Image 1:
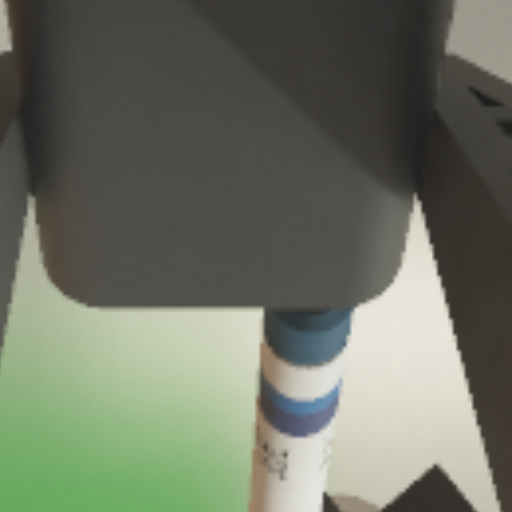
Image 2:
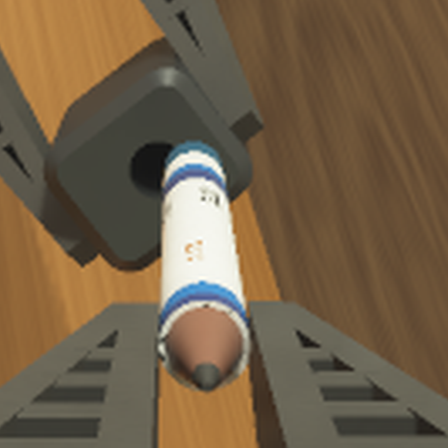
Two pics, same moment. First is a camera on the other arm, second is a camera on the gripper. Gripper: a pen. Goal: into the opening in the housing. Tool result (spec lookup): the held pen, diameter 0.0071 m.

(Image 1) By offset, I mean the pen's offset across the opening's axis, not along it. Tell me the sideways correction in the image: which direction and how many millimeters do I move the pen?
Left, 5.9 mm
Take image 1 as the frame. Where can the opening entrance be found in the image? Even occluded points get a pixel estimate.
(240, 160)
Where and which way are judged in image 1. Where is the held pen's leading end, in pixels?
(311, 282)
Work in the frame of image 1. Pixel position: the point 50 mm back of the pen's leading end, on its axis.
(287, 480)
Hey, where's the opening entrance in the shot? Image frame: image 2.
(158, 170)
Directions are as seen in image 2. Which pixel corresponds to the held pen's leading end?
(193, 169)
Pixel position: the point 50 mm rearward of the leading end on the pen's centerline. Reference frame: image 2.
(199, 262)
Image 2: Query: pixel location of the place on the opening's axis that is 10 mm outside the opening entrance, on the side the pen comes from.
(157, 183)
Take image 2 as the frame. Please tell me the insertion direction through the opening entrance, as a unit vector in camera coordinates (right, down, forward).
[0.01, 0.00, 1.00]
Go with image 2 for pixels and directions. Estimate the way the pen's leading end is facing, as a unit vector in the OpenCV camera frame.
[0.01, 0.00, 1.00]
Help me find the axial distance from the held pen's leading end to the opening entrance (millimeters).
21.3 mm
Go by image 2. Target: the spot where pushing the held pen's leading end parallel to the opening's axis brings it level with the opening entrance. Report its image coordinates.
(191, 141)
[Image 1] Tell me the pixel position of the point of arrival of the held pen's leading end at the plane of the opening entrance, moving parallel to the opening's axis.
(325, 165)
